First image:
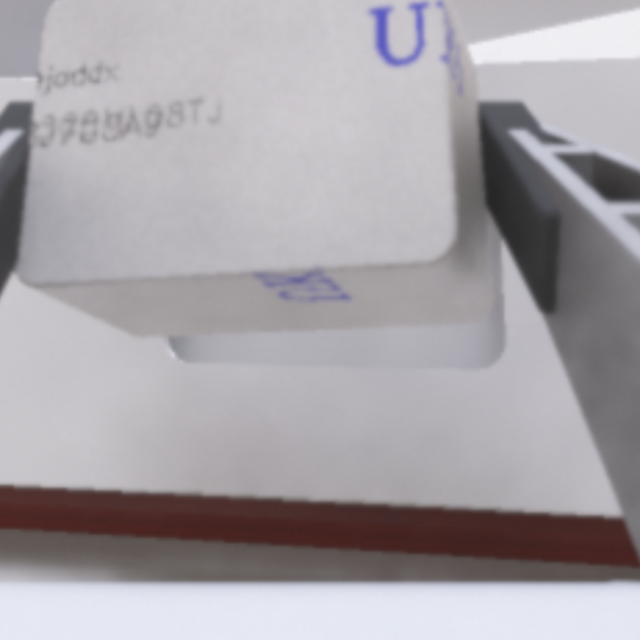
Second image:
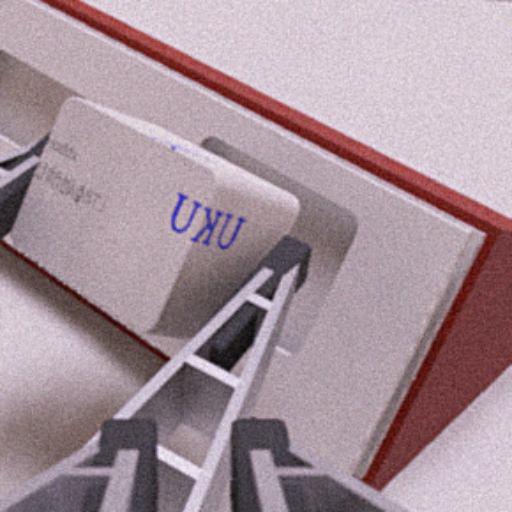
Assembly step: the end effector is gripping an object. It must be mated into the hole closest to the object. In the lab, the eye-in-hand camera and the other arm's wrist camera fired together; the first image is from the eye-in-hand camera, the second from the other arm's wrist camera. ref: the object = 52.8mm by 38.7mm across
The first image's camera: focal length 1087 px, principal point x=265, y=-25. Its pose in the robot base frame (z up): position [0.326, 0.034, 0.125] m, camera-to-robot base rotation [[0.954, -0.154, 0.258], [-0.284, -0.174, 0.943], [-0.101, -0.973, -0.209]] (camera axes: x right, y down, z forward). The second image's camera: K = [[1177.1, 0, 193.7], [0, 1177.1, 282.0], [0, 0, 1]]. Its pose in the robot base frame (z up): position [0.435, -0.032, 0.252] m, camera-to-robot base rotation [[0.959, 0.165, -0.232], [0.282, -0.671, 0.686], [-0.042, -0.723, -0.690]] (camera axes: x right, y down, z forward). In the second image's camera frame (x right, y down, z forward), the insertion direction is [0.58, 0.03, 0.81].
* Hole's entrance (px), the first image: x=330, y=235
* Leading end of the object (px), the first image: x=299, y=192
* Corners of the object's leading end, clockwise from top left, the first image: x=140, y=85, x=474, y=49, x=496, y=323, x=119, y=338
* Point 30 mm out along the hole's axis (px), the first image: x=295, y=191
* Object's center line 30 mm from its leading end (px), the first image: x=231, y=118
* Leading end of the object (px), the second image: x=192, y=232
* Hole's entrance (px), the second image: x=249, y=242
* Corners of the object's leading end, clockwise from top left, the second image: x=153, y=123, x=305, y=201, x=235, y=351, x=94, y=259
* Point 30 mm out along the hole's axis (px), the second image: x=182, y=235
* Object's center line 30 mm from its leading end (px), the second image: x=111, y=211
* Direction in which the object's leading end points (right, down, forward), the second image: [0.61, 0.13, 0.78]
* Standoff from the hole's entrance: 0.026 m
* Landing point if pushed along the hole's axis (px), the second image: x=250, y=239
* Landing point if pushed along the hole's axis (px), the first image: x=329, y=229

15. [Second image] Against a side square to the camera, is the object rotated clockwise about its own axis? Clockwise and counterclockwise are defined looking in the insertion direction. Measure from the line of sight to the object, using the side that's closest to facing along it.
Yes

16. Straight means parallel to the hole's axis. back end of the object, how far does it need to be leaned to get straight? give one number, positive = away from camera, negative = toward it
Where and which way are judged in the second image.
-3°

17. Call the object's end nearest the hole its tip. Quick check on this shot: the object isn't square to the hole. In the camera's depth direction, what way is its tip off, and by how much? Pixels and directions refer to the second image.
Toward the camera, 3°

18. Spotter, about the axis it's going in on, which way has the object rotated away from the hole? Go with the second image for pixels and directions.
Counterclockwise

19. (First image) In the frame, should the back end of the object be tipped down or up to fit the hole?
down

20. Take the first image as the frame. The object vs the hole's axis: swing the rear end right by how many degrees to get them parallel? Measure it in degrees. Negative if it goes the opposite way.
5
